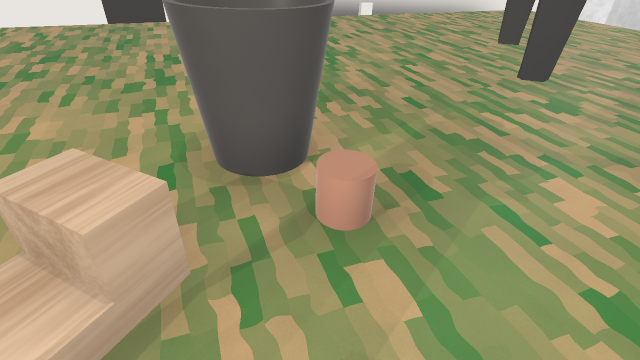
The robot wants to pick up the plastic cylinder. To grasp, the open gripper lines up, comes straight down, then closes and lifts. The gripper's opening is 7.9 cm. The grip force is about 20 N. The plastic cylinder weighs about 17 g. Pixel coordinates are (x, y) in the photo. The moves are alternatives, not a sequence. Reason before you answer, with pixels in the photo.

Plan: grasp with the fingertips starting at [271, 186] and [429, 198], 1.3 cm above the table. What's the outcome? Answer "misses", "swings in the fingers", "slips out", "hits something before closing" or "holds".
Way in: clear.
The fingers overlap it by 1.6 cm from their tips.
Width at the pads: 2.8 cm
Once gripped, the pads press on it head-on.
Weight: about 17 g
Center of mass: [344, 189], 0.0 cm horizontally from the middle of where it's gripped
The pads can hold that.
Answer: holds

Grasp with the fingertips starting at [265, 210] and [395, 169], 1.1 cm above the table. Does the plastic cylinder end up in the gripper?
Way in: clear.
The fingers overlap it by 1.8 cm from their tips.
Width at the pads: 2.8 cm
Once gripped, the pads press on it head-on.
Weight: about 17 g
Center of mass: [344, 189], 0.7 cm horizontally from the middle of where it's gripped
The pads can hold that.
Answer: Yes.

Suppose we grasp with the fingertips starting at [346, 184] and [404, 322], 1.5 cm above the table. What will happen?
Way in: a finger hits the plastic cylinder at [360, 159].
Answer: A finger hits the plastic cylinder on the way in.
